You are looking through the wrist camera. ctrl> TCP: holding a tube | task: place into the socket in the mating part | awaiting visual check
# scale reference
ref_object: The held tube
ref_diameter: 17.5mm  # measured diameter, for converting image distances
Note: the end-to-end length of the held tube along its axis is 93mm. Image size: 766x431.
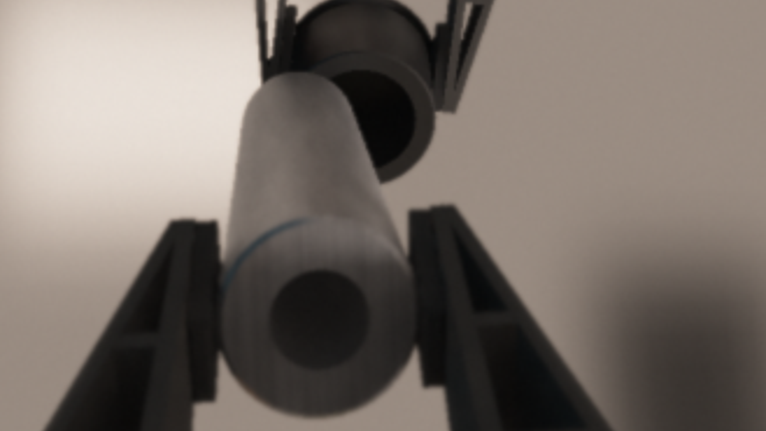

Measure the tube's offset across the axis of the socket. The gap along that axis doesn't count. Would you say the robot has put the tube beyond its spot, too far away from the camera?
No

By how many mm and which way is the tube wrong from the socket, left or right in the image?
9.9 mm left

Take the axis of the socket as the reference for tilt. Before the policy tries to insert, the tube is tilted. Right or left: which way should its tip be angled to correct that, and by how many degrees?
Right, 3 degrees

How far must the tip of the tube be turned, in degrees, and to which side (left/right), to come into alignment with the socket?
3 degrees, right

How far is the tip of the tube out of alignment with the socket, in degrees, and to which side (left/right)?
3 degrees, left

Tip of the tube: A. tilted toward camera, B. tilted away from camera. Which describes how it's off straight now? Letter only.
B

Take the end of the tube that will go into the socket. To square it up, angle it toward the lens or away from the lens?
Toward the lens
